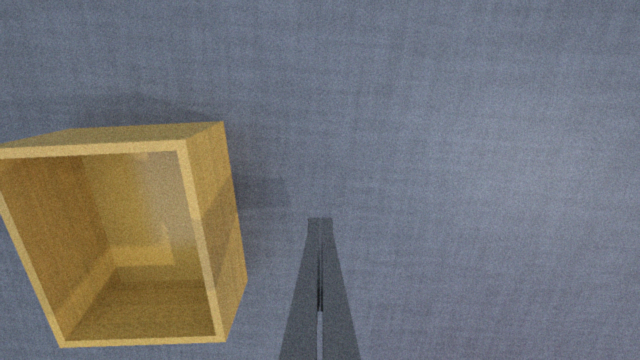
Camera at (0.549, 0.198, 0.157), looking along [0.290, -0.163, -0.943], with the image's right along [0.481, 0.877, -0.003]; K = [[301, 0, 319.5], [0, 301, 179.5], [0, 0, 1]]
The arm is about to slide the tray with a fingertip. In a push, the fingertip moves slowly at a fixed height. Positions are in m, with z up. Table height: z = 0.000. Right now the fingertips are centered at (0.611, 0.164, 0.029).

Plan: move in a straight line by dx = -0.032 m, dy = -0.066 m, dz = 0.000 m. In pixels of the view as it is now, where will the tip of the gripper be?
(168, 236)

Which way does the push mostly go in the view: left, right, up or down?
left

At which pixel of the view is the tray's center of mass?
(149, 226)

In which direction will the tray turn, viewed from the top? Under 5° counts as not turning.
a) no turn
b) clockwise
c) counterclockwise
a

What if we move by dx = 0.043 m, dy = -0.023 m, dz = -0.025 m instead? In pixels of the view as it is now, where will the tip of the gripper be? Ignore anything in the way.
(320, 280)

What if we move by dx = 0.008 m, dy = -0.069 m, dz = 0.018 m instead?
(199, 324)
